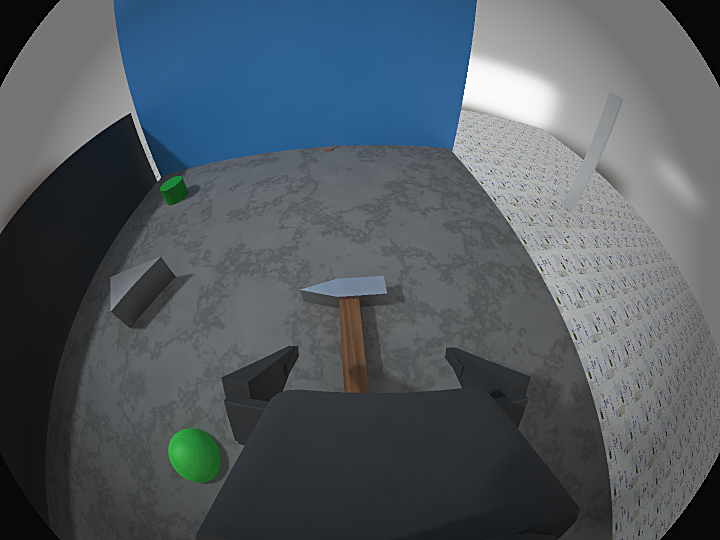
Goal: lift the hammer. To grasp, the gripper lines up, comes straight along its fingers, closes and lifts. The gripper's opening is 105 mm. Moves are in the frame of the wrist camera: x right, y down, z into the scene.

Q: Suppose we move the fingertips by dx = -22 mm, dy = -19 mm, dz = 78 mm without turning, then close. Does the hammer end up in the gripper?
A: Yes

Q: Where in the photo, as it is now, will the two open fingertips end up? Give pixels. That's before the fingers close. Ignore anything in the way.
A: [295, 308] and [400, 311]

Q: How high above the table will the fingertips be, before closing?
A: 11 mm

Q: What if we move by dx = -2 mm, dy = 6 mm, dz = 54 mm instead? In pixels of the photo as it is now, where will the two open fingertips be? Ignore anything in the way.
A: [311, 338] and [424, 340]

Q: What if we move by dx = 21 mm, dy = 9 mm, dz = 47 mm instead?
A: [334, 345] and [449, 344]

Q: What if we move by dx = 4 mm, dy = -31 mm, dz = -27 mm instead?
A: [292, 314] and [468, 316]

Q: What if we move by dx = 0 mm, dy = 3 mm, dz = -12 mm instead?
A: [294, 360] and [450, 361]

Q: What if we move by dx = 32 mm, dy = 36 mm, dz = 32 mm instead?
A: [346, 379] and [463, 375]

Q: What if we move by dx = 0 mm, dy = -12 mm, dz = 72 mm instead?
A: [315, 316] and [422, 318]

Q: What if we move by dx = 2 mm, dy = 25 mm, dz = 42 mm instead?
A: [312, 362] and [430, 363]
